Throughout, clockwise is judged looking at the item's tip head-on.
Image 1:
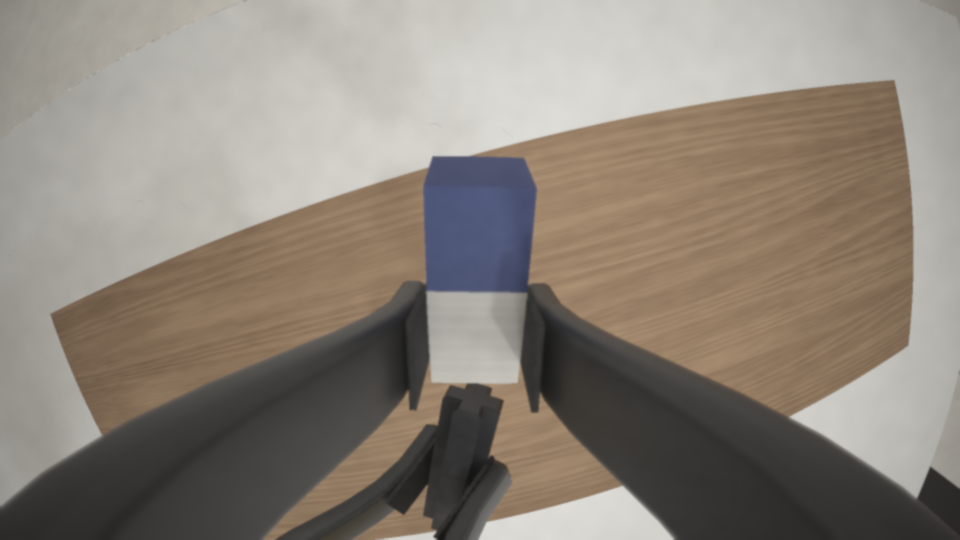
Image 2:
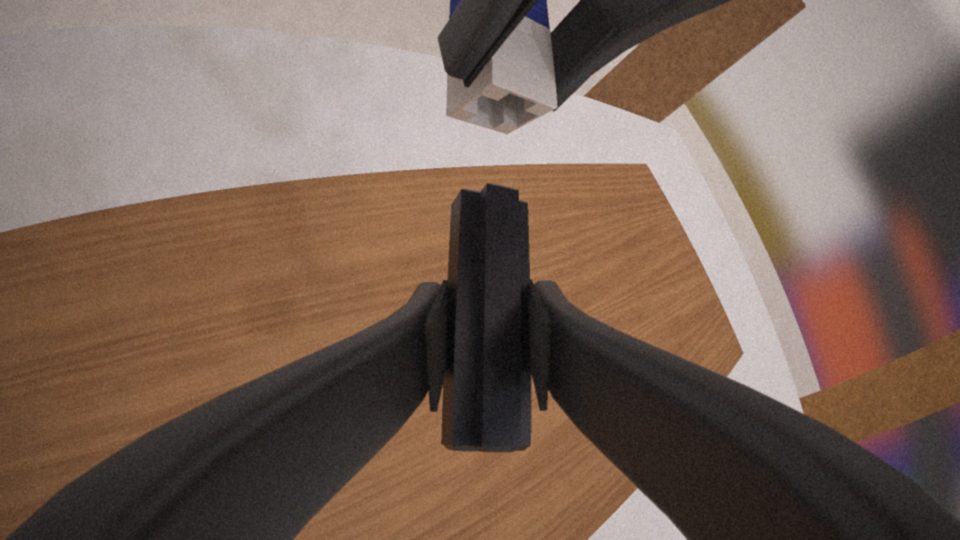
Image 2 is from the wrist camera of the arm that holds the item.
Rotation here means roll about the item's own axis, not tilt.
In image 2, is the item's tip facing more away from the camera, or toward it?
away
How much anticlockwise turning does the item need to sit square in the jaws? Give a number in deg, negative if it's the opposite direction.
-21
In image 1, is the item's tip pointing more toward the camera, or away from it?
toward
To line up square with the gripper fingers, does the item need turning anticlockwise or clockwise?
clockwise
